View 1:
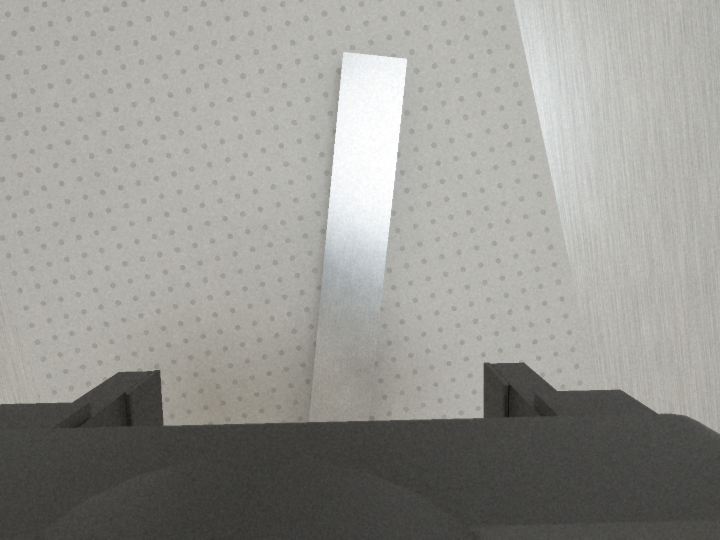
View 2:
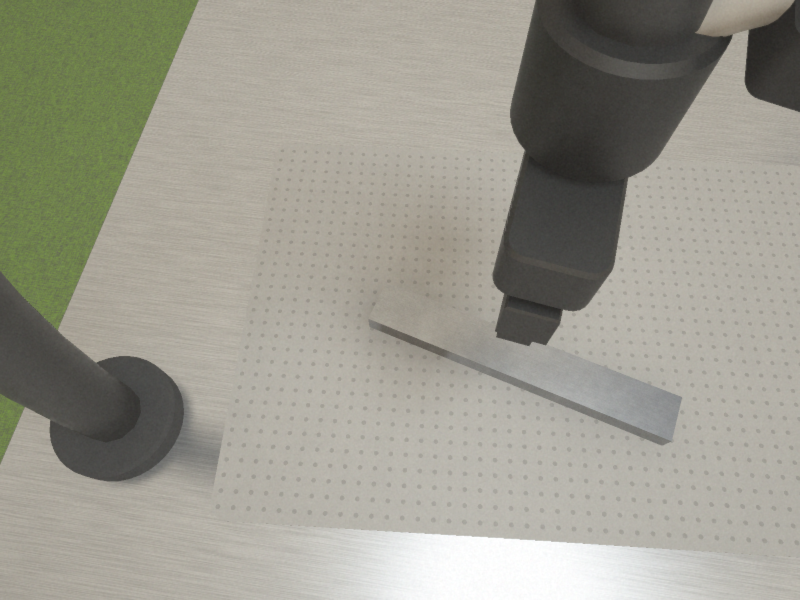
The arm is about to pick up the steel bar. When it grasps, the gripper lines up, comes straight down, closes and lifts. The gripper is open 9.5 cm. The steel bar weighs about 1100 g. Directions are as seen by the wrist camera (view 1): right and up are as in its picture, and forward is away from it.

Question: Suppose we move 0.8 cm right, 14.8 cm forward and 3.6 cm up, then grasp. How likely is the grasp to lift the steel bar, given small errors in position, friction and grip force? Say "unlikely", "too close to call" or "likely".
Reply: likely

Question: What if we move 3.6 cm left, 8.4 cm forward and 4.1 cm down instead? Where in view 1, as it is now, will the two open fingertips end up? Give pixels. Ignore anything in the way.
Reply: [157, 438] and [361, 433]

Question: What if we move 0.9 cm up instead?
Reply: [162, 366] and [483, 359]
